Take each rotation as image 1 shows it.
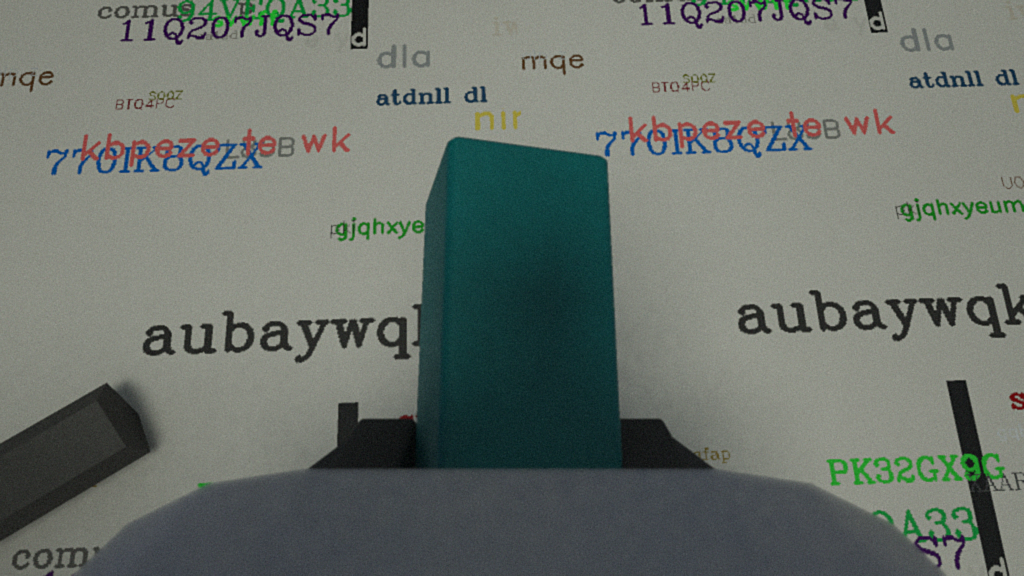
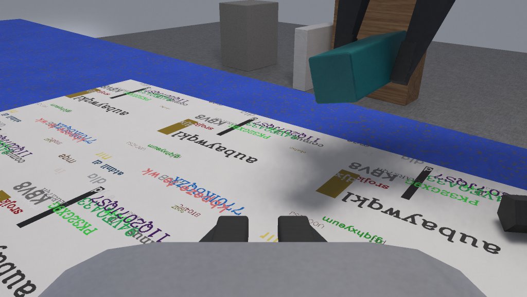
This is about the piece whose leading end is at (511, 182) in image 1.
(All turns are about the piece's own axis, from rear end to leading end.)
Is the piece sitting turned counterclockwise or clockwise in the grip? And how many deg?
clockwise, 15 deg
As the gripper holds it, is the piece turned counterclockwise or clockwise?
clockwise
